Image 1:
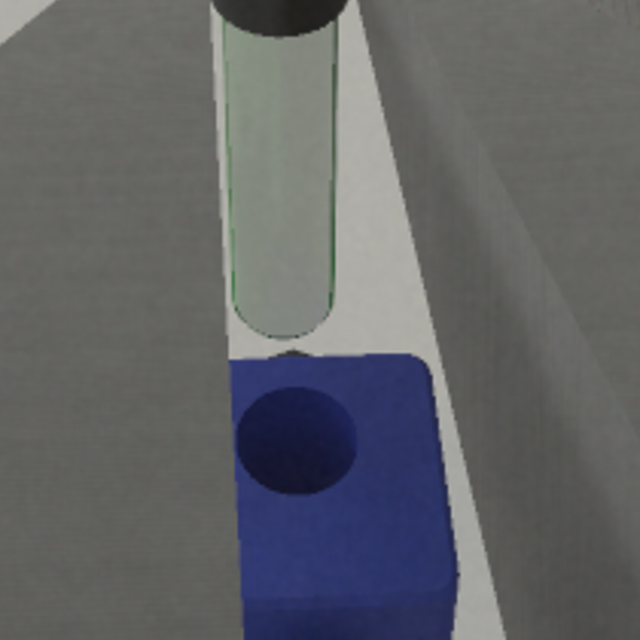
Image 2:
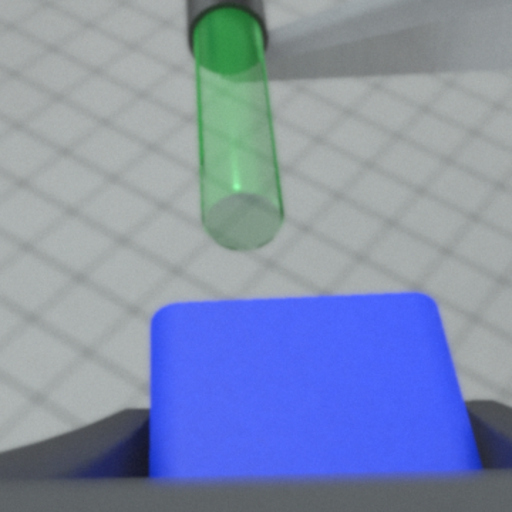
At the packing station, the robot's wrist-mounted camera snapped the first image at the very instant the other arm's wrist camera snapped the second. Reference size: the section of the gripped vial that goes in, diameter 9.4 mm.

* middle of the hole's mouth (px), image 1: (296, 439)
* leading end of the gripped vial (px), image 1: (283, 300)
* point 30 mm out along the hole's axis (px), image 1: (301, 244)
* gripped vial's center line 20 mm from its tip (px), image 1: (281, 155)
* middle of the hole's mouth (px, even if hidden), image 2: (258, 371)
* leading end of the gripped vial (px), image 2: (243, 222)
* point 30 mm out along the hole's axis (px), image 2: (241, 189)
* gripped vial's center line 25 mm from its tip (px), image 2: (233, 99)
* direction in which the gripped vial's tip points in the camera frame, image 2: [0.09, 0.69, -0.71]
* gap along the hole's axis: 21.9 mm
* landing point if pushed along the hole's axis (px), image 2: (256, 361)
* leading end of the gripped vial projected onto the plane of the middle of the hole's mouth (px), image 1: (281, 438)
